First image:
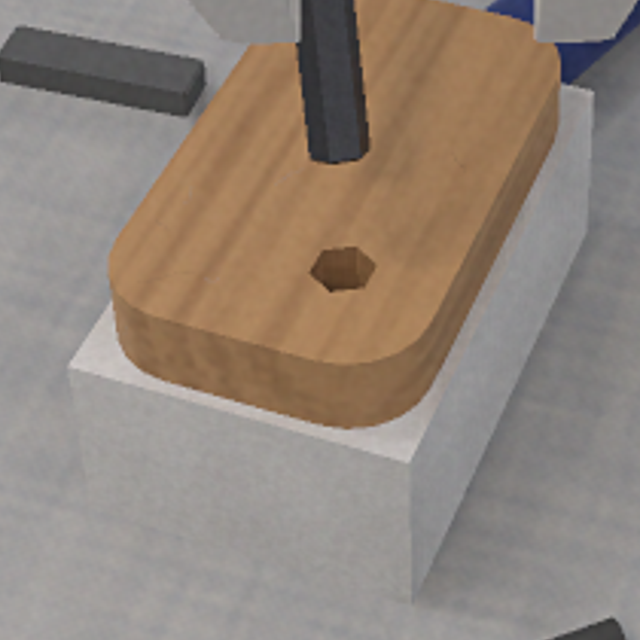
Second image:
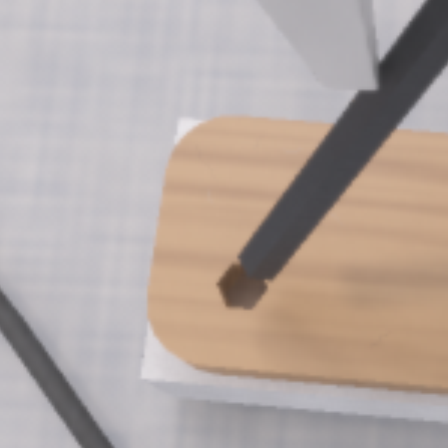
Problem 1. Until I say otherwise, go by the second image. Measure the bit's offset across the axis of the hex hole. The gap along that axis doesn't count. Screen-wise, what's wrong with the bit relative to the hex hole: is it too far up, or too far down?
It's too far up on the screen.

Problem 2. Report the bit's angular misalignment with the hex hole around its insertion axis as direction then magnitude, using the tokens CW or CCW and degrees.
CCW 6

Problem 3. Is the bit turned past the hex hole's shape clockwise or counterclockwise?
counterclockwise

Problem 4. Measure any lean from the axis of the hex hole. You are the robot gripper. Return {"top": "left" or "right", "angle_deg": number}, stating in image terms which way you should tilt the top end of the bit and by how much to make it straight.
{"top": "left", "angle_deg": 25}

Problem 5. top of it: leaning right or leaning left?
right

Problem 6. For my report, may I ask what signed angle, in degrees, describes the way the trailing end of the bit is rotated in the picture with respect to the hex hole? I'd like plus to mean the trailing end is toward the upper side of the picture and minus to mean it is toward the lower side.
+12°

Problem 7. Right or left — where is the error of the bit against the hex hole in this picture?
Right

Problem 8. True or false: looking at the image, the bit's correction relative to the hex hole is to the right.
False

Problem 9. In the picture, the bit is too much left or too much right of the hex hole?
Too much right
